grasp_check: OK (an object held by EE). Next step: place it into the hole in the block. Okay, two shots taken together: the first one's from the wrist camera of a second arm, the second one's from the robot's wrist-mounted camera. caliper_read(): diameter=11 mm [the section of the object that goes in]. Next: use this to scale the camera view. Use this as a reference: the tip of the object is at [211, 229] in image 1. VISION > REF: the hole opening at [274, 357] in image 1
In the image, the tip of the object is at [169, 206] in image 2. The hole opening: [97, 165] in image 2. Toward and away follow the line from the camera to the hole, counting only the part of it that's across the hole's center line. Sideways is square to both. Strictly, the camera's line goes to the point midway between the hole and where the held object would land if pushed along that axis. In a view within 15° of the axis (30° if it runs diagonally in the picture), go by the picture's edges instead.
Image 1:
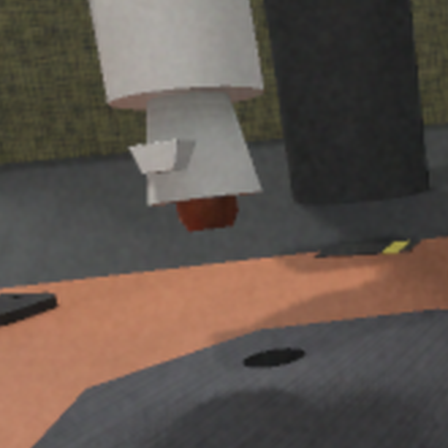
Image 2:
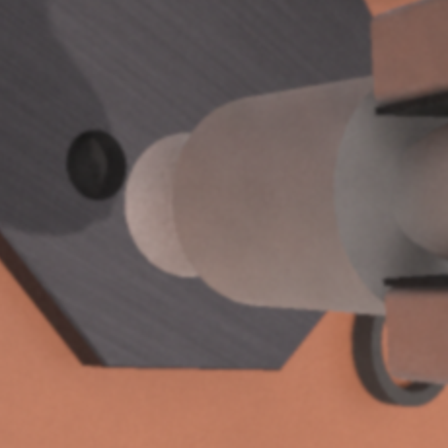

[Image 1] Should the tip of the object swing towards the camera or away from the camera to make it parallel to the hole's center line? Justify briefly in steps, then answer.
If it were straight, the object would be seen about 82° from end-on
It's seen about 90° from end-on
Its back end leans 90 - 82 = 8° away from the camera, so its tip points towards the camera
Answer: Away

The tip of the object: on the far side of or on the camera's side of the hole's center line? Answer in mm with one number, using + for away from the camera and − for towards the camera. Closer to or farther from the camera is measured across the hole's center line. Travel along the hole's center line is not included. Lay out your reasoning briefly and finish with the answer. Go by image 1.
Image 1: tip at [211, 229], hole at [274, 357]
Image 2: tip at [169, 206], hole at [97, 165]
Let g be the gap along the axis, d the offset away from image 1's camera, and s the offset to the right in image 1
s ≈ -7.7 mm
In image 1 it looks 26.4 mm out along the axis: 0.96 g + 0.28 d + 0.01 s = 26.4
In image 2 it looks 9.7 mm out along the axis: 0.56 g - 0.83 d + 0.06 s = 9.7
Solving: g = 26.0 mm, d = 5.3 mm
Answer: 5.3

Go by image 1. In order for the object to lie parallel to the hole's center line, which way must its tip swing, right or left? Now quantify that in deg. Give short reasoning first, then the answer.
Tip at [211, 229]
30 mm back along its center line: [183, 70]
If it were straight, that would be at [184, 67]
The difference has a component of 1.7 px left
At about 5.74 px/mm, that's 1.7 / 5.74 = 0.3 mm
Its back end leans asin(0.3 / 30) = 1° that way, so its tip points right
Answer: 1° left

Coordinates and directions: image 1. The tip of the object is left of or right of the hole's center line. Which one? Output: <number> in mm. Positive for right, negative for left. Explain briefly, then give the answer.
Tip at [211, 229], hole at [274, 357]
Gap along the axis ≈ 26.0 mm
Pushed straight in, it lands at [232, 357]
Its miss has a component of 40.7 px left
Scale that way ≈ 5.3 px/mm
Offset = 40.7 / 5.3 = 7.7 mm
Answer: -7.7
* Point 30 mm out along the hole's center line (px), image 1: [250, 206]
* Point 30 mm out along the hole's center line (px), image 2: [211, 152]
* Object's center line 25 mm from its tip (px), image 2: [264, 201]
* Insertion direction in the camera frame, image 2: [-0.73, 0.00, 0.68]
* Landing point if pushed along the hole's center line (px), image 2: [73, 212]

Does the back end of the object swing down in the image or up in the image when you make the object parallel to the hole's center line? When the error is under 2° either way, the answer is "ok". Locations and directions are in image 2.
ok

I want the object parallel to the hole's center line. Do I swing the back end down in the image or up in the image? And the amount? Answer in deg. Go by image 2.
0°
